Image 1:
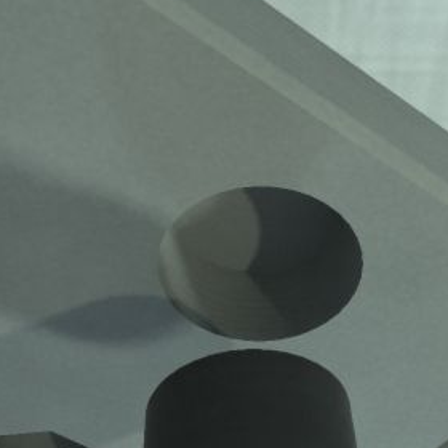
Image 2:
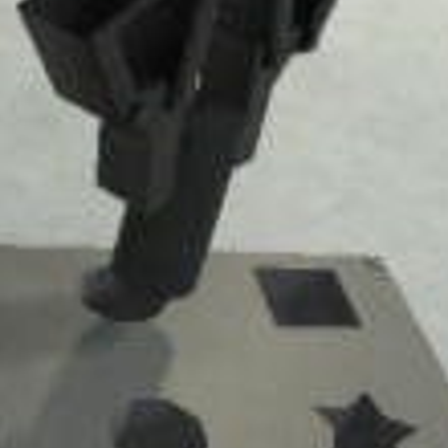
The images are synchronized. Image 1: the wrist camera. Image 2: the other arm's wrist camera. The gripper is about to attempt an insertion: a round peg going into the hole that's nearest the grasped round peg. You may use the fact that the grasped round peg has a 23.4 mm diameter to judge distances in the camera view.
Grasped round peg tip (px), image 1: [248, 417]
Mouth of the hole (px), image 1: [260, 268]
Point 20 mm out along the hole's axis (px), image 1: [262, 401]
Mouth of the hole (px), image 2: [122, 293]
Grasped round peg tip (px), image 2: [154, 271]
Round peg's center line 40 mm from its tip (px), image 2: [191, 139]
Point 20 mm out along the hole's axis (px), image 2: [133, 233]
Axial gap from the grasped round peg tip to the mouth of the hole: 14.1 mm
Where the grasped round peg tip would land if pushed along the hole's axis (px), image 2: [145, 313]
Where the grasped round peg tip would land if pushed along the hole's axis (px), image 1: [248, 326]
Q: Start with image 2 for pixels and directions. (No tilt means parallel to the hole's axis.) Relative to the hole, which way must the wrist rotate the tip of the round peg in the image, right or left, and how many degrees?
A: Right, 3 degrees
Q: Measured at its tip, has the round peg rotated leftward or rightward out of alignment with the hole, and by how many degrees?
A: Leftward, 3°
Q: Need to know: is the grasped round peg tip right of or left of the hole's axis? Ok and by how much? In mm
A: Right, 7.2 mm
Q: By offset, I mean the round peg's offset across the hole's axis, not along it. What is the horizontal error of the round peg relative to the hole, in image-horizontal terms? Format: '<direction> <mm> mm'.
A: right 7.2 mm
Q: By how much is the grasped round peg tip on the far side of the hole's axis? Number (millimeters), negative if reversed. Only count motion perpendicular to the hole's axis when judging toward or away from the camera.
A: -6.8
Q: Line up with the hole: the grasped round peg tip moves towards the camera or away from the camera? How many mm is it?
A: Away, 6.8 mm
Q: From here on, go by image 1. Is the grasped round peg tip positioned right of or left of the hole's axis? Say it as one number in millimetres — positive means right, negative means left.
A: -1.5
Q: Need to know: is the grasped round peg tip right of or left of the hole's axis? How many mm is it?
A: Left, 1.5 mm
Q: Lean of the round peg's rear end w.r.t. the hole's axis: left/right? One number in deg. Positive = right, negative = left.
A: 2
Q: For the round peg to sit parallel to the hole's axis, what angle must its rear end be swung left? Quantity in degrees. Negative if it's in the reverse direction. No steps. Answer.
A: 2
